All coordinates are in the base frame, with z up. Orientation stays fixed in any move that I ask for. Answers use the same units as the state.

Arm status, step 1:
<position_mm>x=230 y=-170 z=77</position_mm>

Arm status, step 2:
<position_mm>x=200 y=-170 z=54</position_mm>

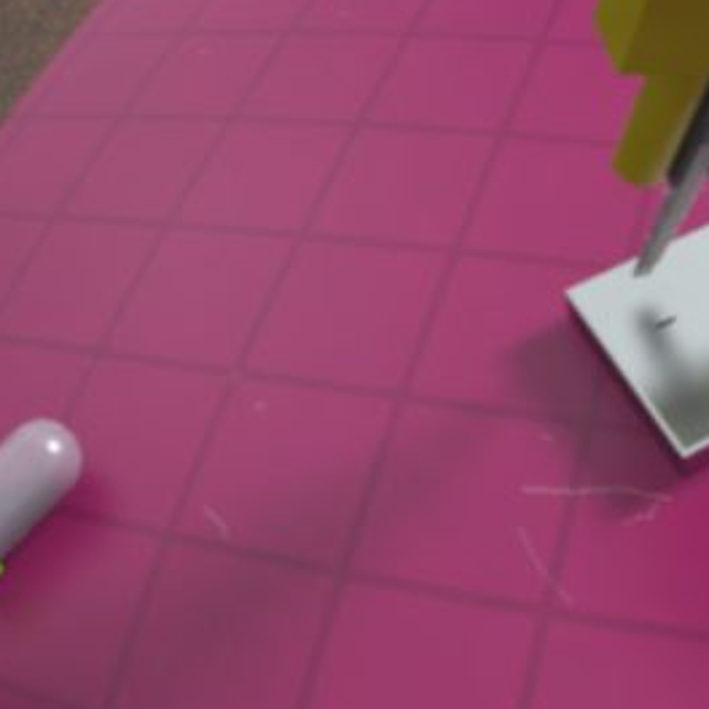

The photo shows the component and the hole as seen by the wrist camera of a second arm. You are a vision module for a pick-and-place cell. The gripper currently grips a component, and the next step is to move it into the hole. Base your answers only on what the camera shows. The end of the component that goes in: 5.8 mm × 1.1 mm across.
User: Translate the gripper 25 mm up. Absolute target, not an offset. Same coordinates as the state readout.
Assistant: x=200 y=-170 z=79
